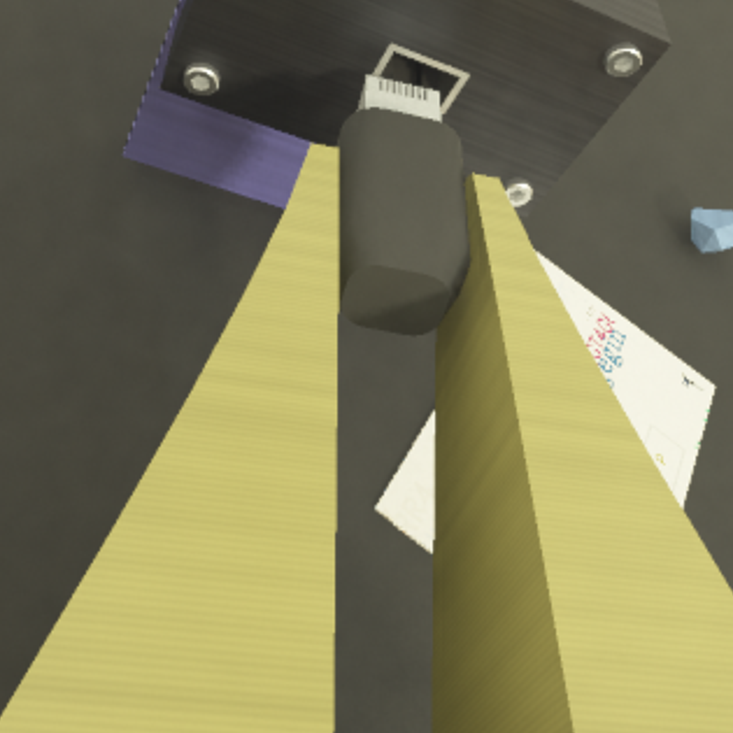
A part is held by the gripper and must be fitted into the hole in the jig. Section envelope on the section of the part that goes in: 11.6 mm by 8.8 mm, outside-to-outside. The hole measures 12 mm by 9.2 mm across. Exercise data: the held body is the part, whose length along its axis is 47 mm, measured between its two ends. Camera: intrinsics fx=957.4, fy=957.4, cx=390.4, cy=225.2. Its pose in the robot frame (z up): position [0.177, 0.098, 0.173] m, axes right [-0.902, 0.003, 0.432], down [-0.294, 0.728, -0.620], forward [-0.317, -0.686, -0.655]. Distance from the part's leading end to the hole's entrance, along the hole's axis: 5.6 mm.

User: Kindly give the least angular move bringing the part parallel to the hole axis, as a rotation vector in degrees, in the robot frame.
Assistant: [-8, 0, 4]
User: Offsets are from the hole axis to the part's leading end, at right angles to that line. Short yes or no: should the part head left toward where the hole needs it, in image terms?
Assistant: No
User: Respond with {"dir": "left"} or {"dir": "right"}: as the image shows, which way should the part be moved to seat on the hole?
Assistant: {"dir": "right"}
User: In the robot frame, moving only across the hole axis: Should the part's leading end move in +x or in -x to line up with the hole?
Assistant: -x
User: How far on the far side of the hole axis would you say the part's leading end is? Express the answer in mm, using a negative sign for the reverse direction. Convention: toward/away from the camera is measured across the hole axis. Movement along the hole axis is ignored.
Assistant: -0.4
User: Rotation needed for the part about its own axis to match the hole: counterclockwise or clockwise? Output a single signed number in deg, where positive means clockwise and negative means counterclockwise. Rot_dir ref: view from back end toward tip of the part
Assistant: 11
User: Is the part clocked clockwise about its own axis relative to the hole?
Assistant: no
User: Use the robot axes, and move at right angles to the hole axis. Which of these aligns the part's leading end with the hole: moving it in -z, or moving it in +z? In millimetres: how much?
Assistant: +z, 1.1 mm
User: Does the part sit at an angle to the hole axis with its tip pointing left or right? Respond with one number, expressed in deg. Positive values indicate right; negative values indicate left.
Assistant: 1
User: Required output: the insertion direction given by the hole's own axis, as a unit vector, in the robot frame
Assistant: [0.00, -1.00, 0.00]
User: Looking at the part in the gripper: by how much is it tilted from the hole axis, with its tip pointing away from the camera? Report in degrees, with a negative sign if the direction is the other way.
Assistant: 9
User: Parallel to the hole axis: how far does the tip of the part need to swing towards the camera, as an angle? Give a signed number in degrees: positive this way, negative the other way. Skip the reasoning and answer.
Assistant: 9
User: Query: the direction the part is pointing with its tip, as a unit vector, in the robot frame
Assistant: [-0.08, -0.99, -0.13]
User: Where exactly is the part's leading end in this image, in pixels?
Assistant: (398, 100)
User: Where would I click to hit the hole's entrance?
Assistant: (418, 79)
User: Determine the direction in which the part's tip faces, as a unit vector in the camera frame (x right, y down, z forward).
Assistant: [0.01, -0.61, 0.79]
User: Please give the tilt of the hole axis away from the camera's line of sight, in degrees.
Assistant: 38 deg
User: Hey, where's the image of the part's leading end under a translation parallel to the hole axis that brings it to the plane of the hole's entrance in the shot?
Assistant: (397, 78)
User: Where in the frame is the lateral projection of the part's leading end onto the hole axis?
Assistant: (418, 101)
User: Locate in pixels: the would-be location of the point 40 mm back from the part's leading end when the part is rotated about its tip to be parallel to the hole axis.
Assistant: (399, 298)
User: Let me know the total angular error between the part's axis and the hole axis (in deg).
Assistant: 9 deg
